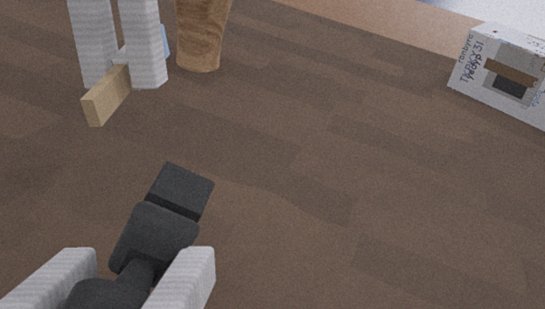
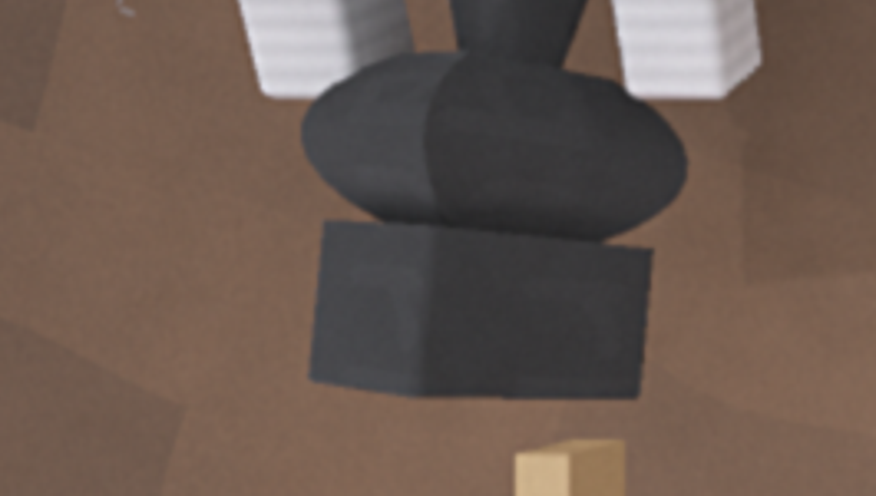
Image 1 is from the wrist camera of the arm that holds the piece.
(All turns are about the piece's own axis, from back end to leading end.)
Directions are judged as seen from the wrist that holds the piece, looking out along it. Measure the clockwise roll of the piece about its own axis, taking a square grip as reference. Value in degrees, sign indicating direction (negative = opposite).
31
